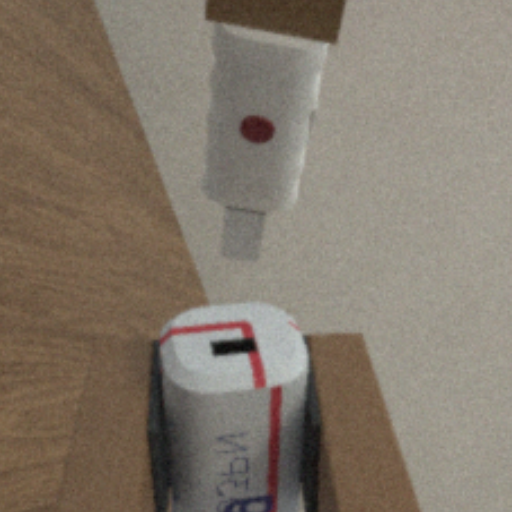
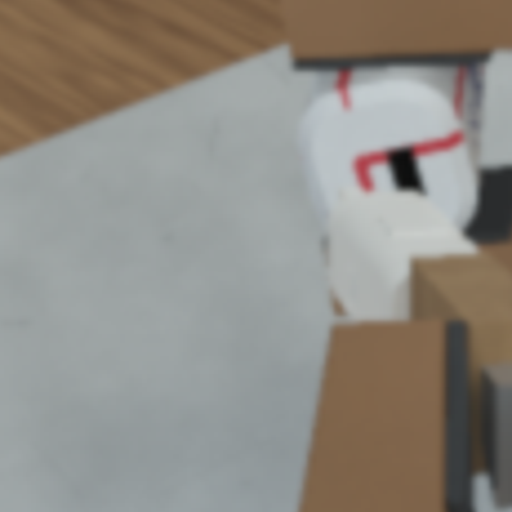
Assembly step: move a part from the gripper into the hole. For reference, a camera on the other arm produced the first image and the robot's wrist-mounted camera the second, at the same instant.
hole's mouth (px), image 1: (233, 346)
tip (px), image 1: (239, 255)
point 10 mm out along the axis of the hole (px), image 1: (233, 285)
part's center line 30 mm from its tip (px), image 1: (264, 78)
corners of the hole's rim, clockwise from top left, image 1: (211, 342), (252, 338), (256, 351), (214, 355)
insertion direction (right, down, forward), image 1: [-0.07, 0.75, 0.65]
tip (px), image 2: (346, 207)
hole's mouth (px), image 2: (405, 173)
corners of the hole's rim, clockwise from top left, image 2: (386, 152), (411, 146), (424, 194), (400, 199)
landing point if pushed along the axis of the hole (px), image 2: (355, 169)
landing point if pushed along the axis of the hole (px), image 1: (239, 322)
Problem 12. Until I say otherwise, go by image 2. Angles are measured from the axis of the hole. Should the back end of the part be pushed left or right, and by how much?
Left, 16°
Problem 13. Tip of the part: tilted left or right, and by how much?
Left by 16°
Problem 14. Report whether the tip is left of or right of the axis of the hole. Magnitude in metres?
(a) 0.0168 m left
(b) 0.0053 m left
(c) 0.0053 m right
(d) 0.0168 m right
b
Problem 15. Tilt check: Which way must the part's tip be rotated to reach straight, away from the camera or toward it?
The tip must be rotated 10° toward the camera.
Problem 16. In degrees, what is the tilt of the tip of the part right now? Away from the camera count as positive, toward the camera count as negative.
+10°
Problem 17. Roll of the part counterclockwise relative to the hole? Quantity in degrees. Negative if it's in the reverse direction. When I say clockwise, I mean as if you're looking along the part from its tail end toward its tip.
-16
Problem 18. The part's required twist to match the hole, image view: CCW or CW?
CCW
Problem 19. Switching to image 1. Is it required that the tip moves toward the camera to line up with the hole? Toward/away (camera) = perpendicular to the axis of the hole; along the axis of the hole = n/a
yes
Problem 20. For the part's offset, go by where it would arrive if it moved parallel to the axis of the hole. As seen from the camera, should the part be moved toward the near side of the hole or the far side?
near
